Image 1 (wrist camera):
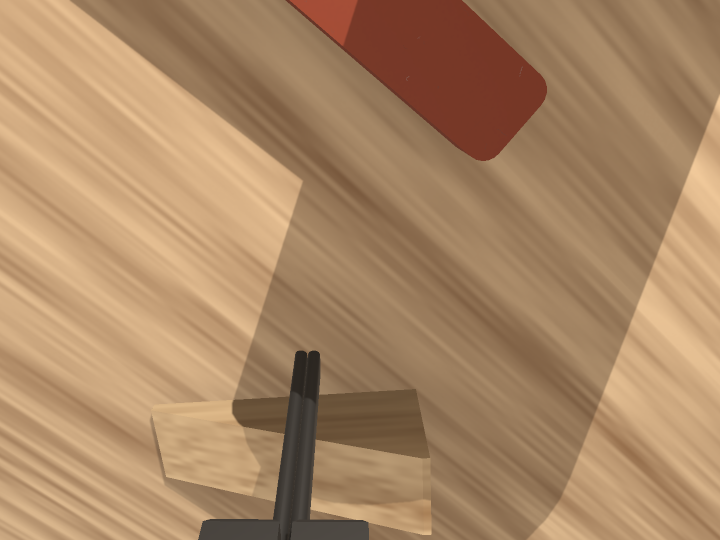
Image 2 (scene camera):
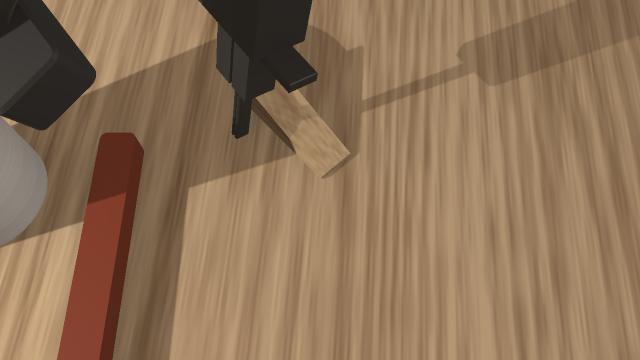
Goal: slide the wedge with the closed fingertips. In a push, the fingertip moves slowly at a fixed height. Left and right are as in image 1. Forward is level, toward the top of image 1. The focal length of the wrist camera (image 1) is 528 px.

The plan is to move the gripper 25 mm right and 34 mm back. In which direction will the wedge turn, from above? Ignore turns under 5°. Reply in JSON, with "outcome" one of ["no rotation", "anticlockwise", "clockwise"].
{"outcome": "clockwise"}

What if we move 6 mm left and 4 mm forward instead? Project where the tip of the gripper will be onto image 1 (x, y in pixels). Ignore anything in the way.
[284, 348]

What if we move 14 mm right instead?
[362, 362]

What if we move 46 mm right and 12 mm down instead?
[476, 340]

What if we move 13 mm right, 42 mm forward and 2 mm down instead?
[357, 199]

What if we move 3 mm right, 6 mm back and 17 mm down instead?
[322, 350]

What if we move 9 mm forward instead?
[307, 331]
